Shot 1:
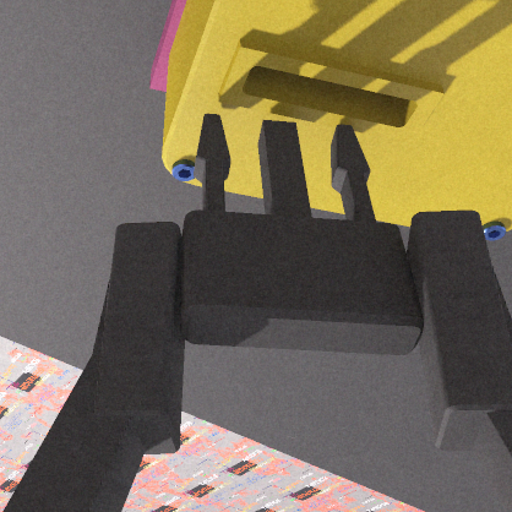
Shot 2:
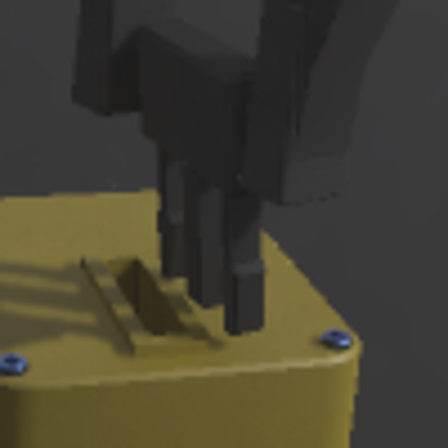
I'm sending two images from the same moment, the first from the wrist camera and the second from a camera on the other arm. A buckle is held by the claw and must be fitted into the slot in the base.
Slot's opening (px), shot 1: [330, 97]
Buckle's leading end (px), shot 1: [276, 131]
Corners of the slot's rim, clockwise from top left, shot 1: [252, 64], [420, 102], [403, 128], [240, 93]
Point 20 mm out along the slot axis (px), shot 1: [342, 180]
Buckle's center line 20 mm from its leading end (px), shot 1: [286, 207]
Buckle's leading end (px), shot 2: [210, 301]
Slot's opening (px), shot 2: [143, 294]
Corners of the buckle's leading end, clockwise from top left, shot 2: [160, 274], [190, 267], [264, 329], [232, 337]
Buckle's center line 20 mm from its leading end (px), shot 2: [207, 193]
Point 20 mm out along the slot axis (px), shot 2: [150, 187]
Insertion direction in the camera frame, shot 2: [-0.04, 0.94, 0.34]
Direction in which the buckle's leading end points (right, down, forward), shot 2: [0.06, 0.93, 0.36]
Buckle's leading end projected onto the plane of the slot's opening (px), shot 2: [210, 307]
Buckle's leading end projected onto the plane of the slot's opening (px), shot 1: [276, 127]

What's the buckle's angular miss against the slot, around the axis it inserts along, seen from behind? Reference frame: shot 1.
9 degrees counterclockwise

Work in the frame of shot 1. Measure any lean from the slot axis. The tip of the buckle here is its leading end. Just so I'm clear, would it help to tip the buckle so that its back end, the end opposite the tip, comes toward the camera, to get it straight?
No

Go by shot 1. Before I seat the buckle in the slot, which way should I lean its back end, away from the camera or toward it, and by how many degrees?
Away from the camera, by 5 degrees.

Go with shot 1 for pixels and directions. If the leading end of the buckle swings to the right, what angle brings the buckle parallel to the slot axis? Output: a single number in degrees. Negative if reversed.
3

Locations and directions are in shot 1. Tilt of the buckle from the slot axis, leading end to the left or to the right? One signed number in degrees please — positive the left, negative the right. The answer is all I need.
3

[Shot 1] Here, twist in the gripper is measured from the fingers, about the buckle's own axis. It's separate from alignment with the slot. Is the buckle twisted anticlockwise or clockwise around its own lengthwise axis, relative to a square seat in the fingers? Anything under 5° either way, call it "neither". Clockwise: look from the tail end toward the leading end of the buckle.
Clockwise

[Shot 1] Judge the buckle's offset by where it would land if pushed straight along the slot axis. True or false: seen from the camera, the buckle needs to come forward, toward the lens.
True

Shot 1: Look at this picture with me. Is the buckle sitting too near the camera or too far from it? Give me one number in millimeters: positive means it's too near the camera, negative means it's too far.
-6.0 mm

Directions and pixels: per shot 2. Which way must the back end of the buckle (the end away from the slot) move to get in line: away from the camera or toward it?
Away from the camera

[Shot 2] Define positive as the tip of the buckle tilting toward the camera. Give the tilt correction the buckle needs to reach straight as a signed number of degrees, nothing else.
2

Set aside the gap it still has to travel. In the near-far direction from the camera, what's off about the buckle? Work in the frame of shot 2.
It's too near the camera.

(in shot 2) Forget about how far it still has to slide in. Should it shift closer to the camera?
No
